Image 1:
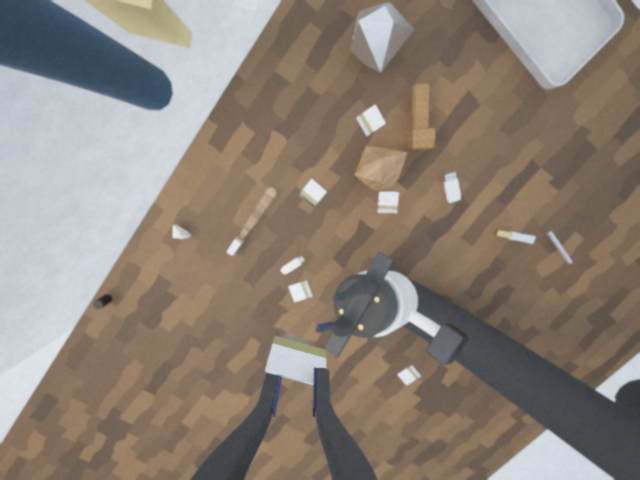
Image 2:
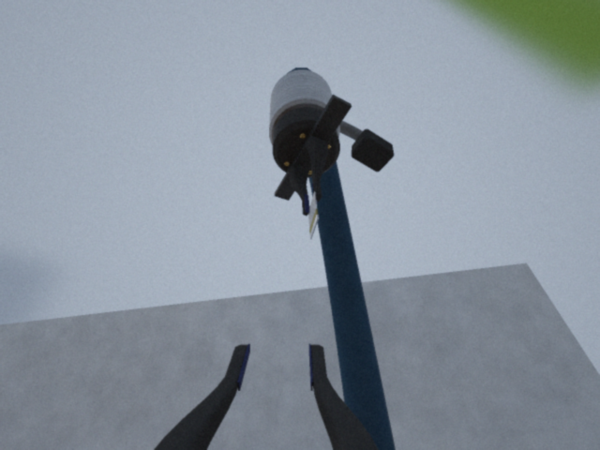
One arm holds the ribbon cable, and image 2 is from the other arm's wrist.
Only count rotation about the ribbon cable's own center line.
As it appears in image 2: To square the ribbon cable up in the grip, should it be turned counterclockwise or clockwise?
clockwise
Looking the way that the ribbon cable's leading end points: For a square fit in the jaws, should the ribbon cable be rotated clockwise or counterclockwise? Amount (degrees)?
counterclockwise, 17.9°
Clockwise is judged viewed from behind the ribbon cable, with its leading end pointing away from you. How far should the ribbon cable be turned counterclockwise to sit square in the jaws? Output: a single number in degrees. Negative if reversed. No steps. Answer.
+17.9
